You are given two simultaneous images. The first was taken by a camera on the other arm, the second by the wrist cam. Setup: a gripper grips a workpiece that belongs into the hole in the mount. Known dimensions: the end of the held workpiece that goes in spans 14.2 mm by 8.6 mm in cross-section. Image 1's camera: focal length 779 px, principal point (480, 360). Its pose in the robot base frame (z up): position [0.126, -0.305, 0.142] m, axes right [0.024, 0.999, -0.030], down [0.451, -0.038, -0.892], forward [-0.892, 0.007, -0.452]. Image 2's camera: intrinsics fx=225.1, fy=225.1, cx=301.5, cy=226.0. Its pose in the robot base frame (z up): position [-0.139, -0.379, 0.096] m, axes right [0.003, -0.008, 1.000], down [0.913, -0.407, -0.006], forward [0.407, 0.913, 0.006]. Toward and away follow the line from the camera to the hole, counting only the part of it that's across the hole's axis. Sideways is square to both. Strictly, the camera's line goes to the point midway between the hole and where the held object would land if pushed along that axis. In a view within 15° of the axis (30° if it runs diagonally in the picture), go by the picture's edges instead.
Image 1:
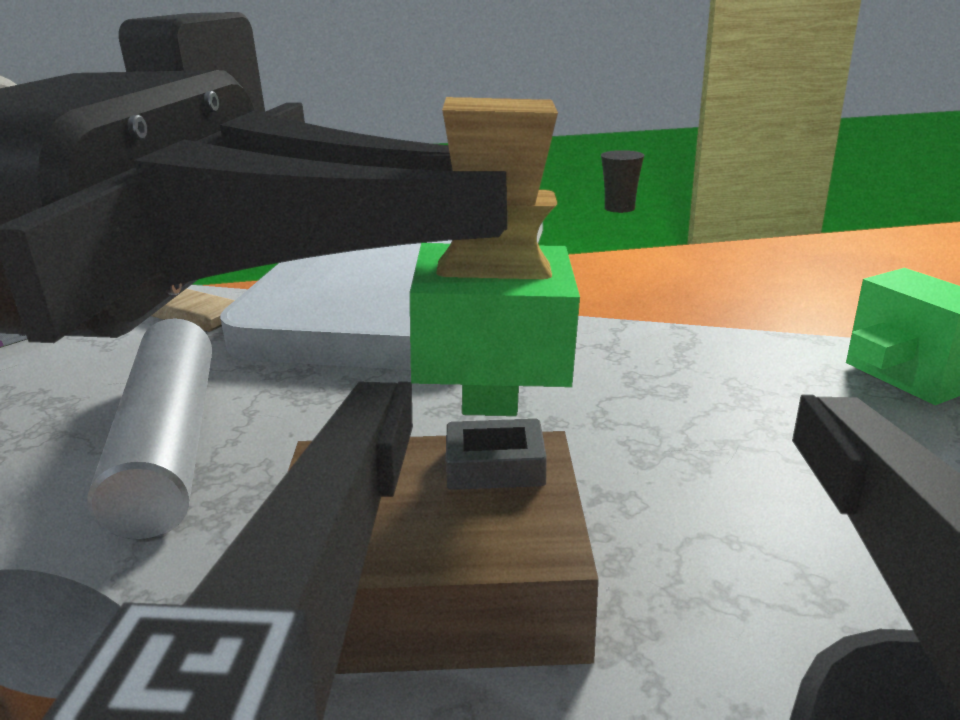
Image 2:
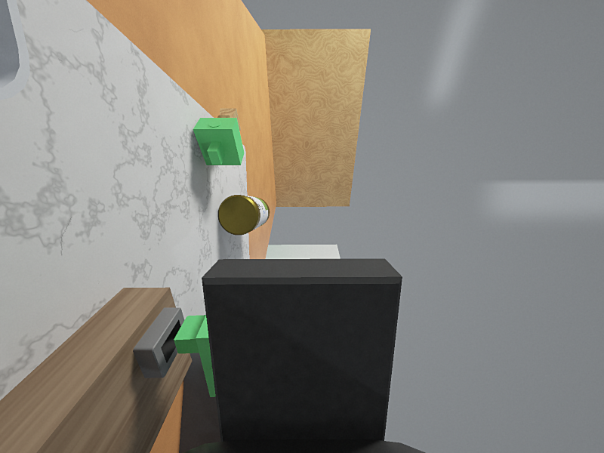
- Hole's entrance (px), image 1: (494, 438)
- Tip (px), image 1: (489, 407)
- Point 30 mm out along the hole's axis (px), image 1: (491, 332)
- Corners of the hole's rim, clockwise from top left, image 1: (463, 429), (524, 426), (527, 448), (463, 451)
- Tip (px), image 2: (182, 334)
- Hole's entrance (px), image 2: (173, 340)
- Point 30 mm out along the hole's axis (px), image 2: (234, 339)
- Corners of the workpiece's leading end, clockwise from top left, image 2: (186, 316), (189, 329), (177, 352), (173, 339)
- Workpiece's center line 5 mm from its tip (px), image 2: (193, 333)
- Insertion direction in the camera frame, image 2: [-1.00, 0.01, -0.01]
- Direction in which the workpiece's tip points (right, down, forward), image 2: [-1.00, 0.03, -0.06]
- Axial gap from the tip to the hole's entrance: 6.1 mm
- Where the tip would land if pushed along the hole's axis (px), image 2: (169, 334)
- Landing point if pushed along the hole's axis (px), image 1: (490, 427)
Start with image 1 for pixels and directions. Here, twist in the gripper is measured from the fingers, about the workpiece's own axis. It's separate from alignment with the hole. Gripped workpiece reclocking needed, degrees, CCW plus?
-9°
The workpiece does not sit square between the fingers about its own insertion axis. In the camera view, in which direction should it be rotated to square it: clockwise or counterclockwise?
Clockwise
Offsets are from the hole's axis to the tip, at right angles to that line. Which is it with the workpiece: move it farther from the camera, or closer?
Move it closer to the camera, 5.3 mm.
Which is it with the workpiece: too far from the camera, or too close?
Too far from the camera, 5.3 mm.
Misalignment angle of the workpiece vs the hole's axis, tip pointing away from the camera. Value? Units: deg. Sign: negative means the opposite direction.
0
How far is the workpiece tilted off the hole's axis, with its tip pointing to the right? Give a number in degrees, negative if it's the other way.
-3
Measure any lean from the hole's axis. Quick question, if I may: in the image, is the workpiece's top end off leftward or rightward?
It is off 3° rightward.
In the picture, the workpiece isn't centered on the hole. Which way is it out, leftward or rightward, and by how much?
Leftward, 1.1 mm
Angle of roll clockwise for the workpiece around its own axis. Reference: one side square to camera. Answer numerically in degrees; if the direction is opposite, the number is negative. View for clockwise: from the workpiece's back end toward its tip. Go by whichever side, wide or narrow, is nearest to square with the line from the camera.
-1
